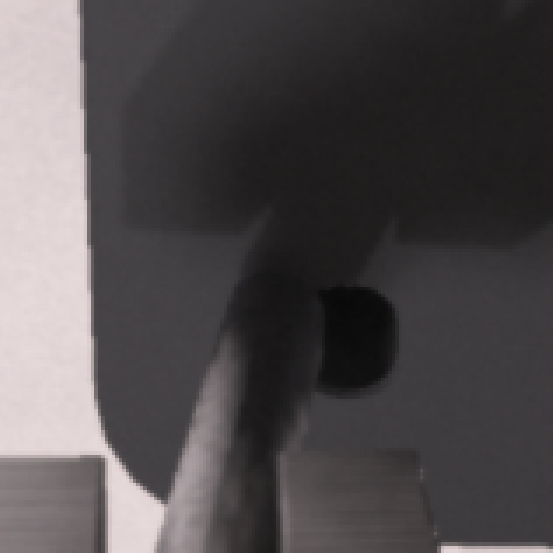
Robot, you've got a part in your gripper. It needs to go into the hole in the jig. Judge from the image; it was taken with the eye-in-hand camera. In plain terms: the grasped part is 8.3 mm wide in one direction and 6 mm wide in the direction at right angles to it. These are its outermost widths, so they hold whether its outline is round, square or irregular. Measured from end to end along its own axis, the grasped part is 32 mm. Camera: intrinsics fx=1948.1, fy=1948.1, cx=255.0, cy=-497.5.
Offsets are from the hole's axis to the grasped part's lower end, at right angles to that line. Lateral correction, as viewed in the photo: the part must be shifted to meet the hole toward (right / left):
Right
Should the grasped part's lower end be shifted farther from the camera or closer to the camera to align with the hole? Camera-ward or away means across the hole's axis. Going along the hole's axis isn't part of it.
farther
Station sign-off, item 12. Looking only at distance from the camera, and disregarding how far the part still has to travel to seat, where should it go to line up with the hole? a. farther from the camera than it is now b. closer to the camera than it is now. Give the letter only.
a
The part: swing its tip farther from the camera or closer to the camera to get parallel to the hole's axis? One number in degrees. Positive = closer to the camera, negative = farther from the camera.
0
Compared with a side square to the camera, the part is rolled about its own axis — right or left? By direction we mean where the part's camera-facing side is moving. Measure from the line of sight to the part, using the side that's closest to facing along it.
left
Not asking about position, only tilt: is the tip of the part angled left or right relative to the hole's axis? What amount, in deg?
10° right
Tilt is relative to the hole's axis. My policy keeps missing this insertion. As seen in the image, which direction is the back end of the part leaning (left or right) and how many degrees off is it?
Left, 10 degrees
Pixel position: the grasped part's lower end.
[277, 323]
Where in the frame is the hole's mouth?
[348, 342]
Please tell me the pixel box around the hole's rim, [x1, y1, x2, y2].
[298, 289, 399, 394]
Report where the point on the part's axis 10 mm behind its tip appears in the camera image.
[243, 451]
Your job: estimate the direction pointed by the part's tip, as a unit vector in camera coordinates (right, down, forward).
[0.20, -0.35, 0.92]
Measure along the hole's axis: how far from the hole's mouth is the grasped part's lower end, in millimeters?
1.6 mm
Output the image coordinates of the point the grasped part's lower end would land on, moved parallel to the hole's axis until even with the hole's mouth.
[277, 303]
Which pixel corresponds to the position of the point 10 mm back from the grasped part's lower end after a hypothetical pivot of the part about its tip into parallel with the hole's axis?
[274, 455]
